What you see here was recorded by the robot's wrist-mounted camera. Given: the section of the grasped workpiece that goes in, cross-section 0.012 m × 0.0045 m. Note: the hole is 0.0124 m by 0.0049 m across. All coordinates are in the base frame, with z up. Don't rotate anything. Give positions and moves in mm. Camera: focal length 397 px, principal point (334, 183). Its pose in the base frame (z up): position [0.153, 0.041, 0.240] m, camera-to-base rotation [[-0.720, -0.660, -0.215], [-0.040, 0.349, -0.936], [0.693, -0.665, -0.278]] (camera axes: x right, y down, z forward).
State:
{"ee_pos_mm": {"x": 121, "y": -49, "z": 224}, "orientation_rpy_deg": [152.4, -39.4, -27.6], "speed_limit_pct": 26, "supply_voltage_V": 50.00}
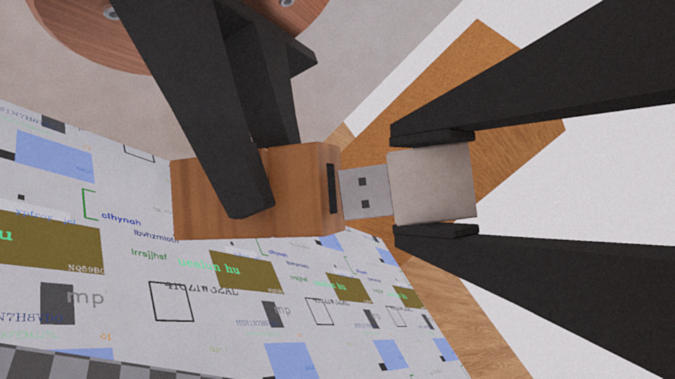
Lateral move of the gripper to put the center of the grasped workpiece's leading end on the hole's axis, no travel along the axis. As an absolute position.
{"x": 122, "y": -49, "z": 225}
